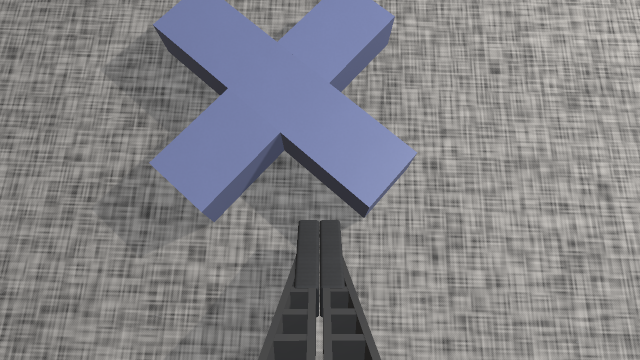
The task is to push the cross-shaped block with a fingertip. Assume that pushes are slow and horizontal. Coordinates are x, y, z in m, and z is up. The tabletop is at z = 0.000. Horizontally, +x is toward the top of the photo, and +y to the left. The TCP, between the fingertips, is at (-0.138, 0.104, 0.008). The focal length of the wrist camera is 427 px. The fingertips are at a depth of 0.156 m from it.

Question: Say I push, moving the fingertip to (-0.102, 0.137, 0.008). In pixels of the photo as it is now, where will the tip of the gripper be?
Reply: (233, 140)

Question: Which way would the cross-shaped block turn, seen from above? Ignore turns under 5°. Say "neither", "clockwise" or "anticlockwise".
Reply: clockwise
